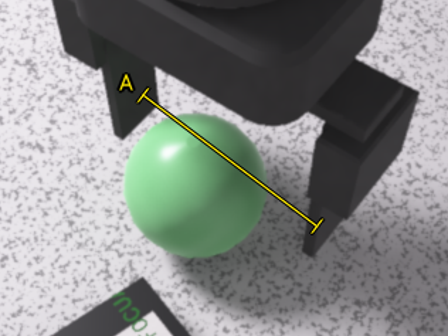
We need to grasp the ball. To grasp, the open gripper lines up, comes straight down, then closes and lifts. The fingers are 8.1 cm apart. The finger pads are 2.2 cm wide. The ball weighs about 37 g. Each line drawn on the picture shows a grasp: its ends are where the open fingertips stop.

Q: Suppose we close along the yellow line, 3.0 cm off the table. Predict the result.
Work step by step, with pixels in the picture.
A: Open fingertips: (143, 95) and (317, 226)
Way in: clear.
The fingers overlap it by 1.9 cm from their tips.
Width at the pads: 4.6 cm
Once gripped, the pads press on it about 15° from head-on.
Weight: about 37 g
Center of mass: (195, 185), 1.2 cm horizontally from the middle of where it's gripped
The pads can hold that.
Answer: It's held firmly, and lifts cleanly.
